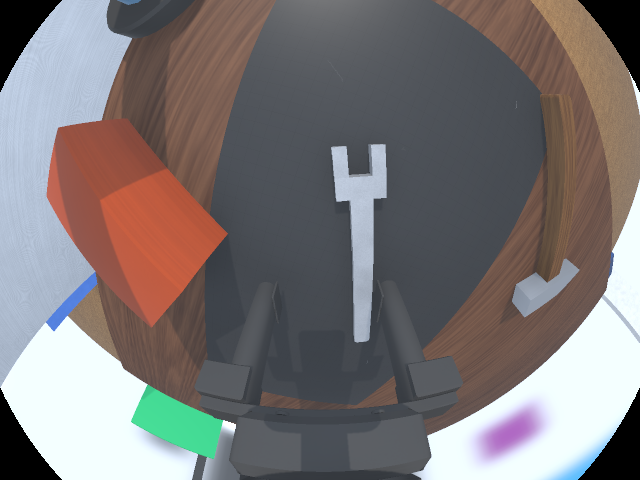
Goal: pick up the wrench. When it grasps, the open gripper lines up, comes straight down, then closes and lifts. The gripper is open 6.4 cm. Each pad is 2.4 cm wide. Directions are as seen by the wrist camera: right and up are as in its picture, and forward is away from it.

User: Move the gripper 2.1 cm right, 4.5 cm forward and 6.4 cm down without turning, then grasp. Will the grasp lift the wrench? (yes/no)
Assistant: no

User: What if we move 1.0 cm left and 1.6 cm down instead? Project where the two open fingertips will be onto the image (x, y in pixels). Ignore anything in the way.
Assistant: [267, 315] and [360, 315]

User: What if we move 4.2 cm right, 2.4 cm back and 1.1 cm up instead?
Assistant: [347, 286] and [448, 280]

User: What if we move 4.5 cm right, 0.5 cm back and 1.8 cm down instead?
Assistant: [347, 321] and [433, 314]

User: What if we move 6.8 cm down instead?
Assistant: [284, 376] and [368, 375]

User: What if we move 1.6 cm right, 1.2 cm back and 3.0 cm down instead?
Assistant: [303, 343] and [399, 339]
